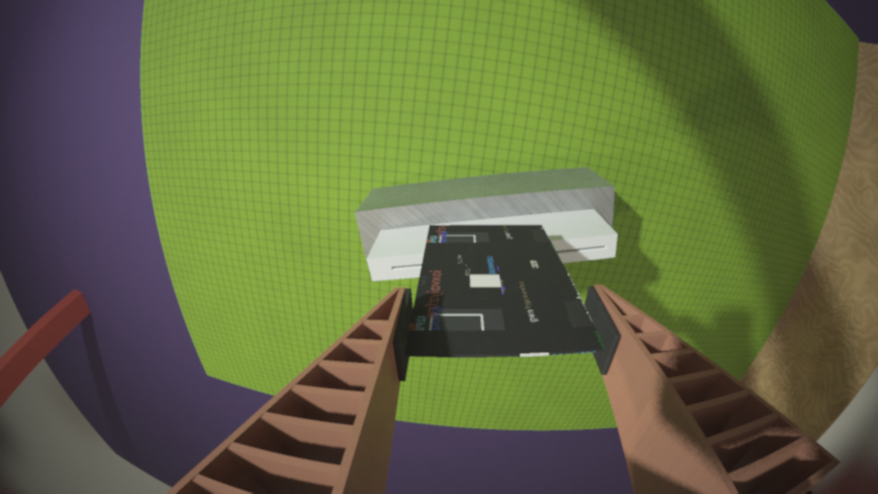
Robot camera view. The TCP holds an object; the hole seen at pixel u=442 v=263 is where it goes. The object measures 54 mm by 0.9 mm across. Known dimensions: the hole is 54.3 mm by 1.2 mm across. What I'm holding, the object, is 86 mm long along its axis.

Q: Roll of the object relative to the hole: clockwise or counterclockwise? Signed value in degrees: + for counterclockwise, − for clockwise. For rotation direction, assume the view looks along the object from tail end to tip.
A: -6

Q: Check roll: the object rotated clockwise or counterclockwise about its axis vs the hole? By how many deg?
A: 6° clockwise

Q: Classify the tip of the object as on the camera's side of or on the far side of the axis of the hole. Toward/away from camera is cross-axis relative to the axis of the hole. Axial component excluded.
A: camera's side

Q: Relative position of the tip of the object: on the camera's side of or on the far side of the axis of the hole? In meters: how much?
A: 0.0244 m to the camera's side

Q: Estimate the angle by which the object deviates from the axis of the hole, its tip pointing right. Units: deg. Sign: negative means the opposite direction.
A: 0

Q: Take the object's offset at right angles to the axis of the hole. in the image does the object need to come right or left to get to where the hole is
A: left

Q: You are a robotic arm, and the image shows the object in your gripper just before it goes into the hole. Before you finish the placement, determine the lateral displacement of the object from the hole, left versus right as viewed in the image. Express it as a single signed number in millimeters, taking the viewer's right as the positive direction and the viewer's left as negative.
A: +22.2 mm

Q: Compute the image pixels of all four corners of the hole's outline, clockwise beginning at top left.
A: [394, 267], [492, 258], [492, 260], [394, 269]

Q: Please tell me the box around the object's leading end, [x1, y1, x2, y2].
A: [432, 224, 539, 226]

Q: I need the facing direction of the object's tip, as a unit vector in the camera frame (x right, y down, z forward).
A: [0.05, -0.45, 0.89]

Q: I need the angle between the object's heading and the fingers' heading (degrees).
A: 0

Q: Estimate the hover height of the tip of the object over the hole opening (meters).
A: 0.0074

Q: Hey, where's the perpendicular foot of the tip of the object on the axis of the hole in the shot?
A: [442, 271]

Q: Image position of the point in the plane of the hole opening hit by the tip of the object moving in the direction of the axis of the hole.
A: [485, 219]

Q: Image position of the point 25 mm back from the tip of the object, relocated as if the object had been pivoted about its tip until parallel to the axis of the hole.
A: [490, 249]
